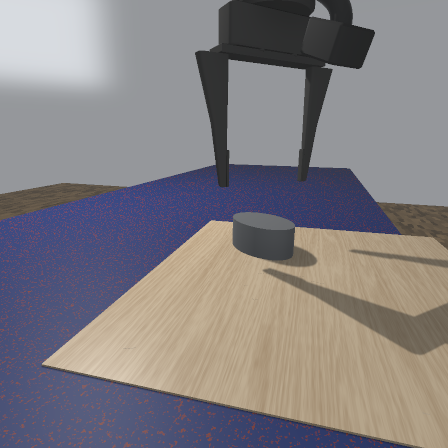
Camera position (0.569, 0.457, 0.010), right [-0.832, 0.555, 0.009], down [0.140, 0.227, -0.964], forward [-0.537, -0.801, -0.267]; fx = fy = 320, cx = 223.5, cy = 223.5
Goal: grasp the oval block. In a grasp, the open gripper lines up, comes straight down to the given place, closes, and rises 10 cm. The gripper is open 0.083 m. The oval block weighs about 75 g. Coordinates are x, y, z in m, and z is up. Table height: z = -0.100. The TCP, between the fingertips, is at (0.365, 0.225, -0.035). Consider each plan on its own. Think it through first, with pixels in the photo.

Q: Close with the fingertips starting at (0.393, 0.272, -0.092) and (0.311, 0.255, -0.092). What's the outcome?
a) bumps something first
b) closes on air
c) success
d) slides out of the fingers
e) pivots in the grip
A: Open fingertips: (274, 261) and (322, 239)
Their height above the table: 0.008 m
Way in: clear.
Between the pads: nothing. They close 0.002 m to the side of it.
Answer: b

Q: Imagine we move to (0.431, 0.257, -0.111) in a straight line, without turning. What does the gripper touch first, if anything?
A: Path of the gripper's tip: (265, 183) to (227, 286)
Height above the table: 0.065 m to -0.011 m
After 0.051 m, a finger hits the oval block at (286, 224).
Answer: The oval block

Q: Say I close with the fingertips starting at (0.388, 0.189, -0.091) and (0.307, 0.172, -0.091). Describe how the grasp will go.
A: Open fingertips: (224, 233) and (271, 220)
Their height above the table: 0.009 m
Way in: clear.
The fingers overlap it by 0.020 m from their tips.
They only catch its edge, so the first finger pushes it aside.
Answer: A finger catches its edge, and pushes it aside.

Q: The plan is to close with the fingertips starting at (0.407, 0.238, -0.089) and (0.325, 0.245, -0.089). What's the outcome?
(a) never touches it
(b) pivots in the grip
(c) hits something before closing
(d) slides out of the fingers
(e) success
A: Open fingertips: (236, 249) and (306, 236)
Their height above the table: 0.011 m
Way in: clear.
The fingers overlap it by 0.018 m from their tips.
Width at the pads: 0.043 m
Once gripped, the pads press on it about 15° from head-on.
Weight: about 75 g
Center of mass: (261, 234), 0.018 m horizontally from the middle of where it's gripped
The pads can hold that.
Answer: e

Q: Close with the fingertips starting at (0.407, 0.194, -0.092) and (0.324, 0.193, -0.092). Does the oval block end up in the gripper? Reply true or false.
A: Open fingertips: (211, 238) and (272, 226)
Their height above the table: 0.008 m
Way in: clear.
The fingers overlap it by 0.020 m from their tips.
They meet a corner or a slope.
That's too steep for friction to hold.
Answer: false

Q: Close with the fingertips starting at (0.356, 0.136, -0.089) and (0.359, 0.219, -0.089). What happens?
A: Open fingertips: (221, 218) and (263, 235)
Their height above the table: 0.011 m
Way in: a finger hits the oval block at (262, 218).
Answer: A finger hits the oval block on the way in.
